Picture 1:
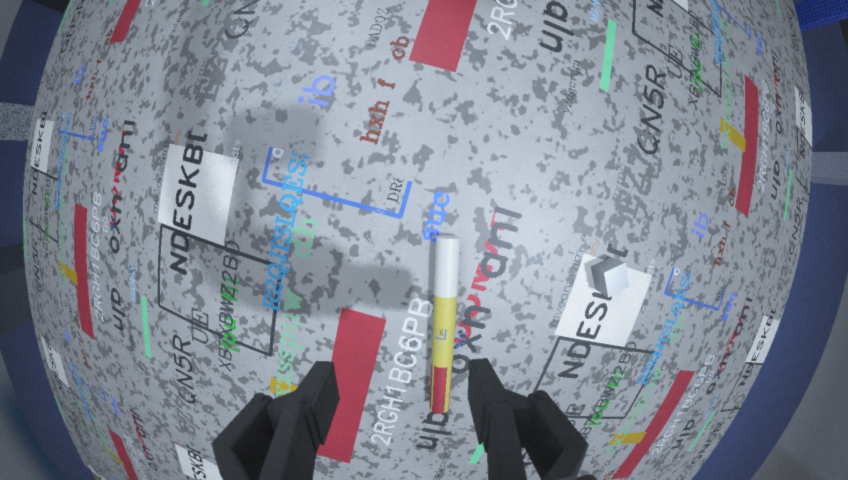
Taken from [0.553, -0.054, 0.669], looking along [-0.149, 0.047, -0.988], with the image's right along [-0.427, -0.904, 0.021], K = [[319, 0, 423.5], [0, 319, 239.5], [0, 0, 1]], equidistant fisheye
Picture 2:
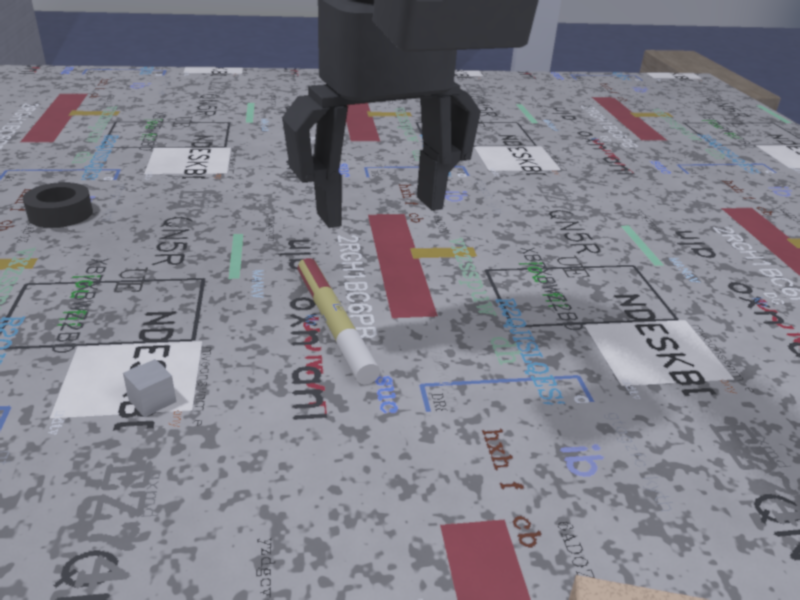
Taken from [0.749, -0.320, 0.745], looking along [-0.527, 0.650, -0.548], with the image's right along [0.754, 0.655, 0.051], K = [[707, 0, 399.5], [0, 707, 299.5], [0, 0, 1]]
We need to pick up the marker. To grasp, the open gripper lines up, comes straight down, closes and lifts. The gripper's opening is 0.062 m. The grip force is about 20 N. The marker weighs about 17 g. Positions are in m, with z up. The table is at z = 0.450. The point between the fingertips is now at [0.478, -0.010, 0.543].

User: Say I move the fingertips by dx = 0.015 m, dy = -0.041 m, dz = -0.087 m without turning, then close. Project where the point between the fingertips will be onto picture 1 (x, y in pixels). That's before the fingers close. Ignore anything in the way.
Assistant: [451, 271]

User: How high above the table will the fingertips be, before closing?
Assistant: 0.006 m

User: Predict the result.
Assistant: It's held firmly, and lifts cleanly.

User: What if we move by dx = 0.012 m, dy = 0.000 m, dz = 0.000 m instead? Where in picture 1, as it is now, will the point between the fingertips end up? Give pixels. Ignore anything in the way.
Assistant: [390, 363]

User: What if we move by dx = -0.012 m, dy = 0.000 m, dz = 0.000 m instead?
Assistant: [413, 399]
